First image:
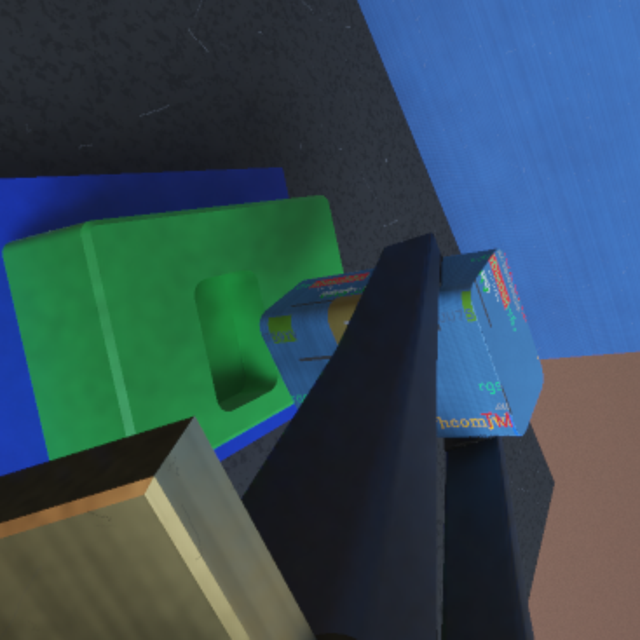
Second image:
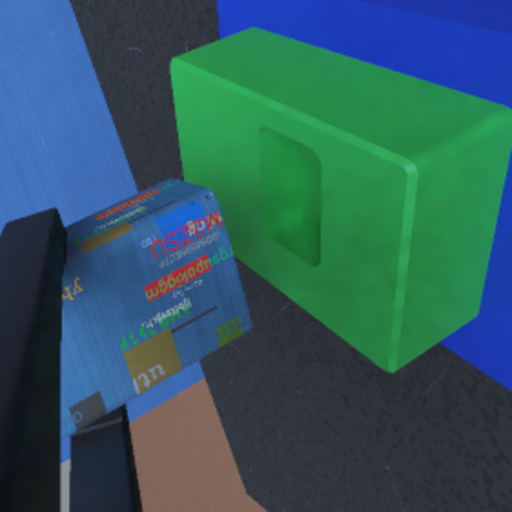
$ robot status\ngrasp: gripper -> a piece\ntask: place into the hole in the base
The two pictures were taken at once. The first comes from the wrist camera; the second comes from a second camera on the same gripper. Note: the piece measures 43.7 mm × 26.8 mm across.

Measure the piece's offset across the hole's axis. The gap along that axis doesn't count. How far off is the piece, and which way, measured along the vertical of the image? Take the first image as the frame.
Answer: 9.2 mm toward the bottom
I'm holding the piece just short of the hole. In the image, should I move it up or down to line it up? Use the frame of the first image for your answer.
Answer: up
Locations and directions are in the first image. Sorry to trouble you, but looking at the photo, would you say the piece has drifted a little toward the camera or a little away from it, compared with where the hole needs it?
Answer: toward
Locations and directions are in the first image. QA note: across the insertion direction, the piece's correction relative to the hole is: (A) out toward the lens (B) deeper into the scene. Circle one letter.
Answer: B
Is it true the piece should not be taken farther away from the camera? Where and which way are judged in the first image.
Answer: No
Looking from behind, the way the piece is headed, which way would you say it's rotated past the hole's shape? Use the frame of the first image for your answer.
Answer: Counterclockwise.
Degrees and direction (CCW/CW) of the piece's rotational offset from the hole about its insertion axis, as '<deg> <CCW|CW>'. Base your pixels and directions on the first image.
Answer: 17 CCW
